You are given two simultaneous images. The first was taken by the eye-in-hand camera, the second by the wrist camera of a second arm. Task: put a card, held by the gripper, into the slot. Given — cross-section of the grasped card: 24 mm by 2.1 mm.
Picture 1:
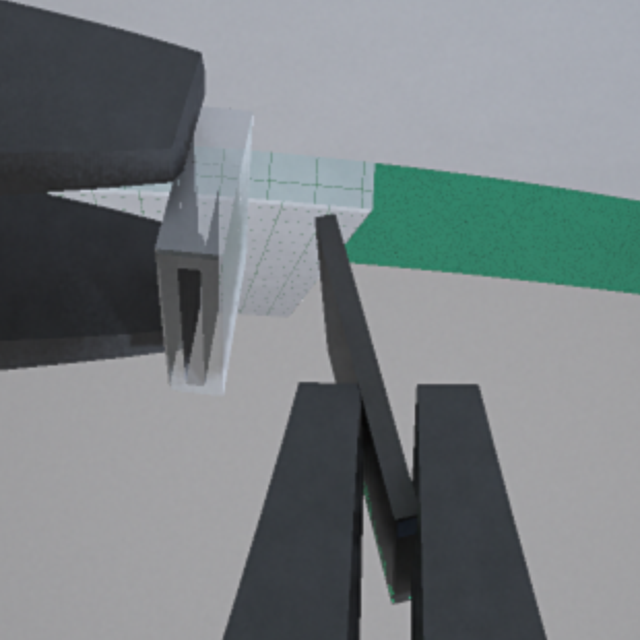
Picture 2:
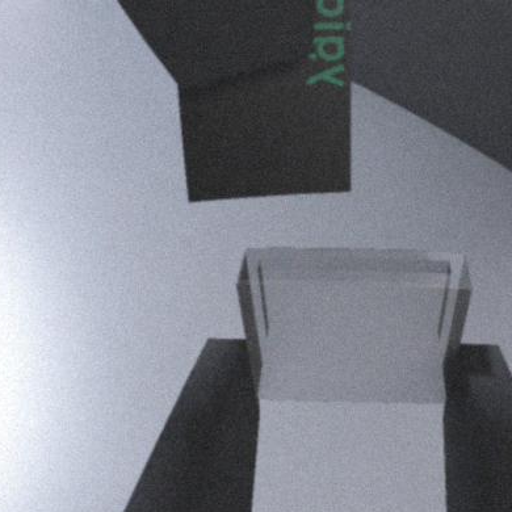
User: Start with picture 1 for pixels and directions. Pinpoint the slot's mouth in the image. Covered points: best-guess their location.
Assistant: (192, 332)

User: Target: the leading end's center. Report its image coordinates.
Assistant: (330, 287)

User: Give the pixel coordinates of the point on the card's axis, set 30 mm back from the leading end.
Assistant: (399, 546)

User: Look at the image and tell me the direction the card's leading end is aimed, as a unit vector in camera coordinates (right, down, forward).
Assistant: [-0.23, -0.86, 0.45]

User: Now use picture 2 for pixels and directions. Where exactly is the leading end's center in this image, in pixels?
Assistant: (269, 194)

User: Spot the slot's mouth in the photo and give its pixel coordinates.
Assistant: (354, 264)

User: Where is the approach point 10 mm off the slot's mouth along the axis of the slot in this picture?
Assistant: (355, 197)

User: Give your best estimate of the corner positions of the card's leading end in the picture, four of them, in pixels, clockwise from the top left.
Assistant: (190, 199), (349, 189), (351, 192), (188, 203)

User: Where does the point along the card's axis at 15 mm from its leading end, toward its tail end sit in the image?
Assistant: (264, 95)

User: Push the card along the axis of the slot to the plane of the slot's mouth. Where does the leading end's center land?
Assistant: (269, 198)

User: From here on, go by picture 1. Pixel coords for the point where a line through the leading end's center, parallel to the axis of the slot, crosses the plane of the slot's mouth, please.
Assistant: (331, 282)

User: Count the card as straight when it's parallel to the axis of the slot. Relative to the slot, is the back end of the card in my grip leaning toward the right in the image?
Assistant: Yes

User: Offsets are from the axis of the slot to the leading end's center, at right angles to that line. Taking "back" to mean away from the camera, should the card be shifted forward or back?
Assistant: back

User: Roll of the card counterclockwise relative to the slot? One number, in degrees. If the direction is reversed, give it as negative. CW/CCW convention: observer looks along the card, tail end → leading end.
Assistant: 9

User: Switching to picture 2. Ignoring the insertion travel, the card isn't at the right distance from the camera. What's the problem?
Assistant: It's too far from the camera.

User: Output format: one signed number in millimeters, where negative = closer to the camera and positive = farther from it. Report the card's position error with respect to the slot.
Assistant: 17

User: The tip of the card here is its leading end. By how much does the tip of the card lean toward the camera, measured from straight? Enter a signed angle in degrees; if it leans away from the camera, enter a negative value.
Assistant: 16°

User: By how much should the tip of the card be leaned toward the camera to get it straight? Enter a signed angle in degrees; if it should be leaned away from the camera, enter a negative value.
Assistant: -16°
